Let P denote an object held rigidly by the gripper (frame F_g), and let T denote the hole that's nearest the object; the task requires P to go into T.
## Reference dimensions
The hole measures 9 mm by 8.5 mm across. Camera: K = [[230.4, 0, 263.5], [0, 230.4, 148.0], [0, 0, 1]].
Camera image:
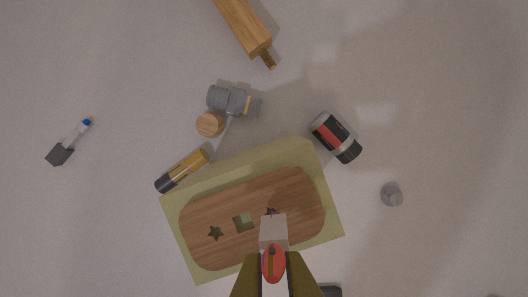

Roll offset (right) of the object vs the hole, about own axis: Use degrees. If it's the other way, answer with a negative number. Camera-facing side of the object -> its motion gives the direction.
13
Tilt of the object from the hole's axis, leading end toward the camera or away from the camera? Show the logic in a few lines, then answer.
If it were straight, the object would be seen about 22° from end-on
It's seen about 32° from end-on
Its tail end leans 32 - 22 = 10° away from the camera, so its leading end points toward the camera
Final answer: toward
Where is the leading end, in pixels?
[274, 214]
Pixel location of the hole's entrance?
[271, 212]
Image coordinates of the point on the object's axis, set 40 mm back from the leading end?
[273, 265]
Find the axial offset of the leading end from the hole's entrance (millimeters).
2.4 mm
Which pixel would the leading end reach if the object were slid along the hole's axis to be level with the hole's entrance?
[274, 212]
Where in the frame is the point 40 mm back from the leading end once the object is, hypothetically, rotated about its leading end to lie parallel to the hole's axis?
[276, 251]
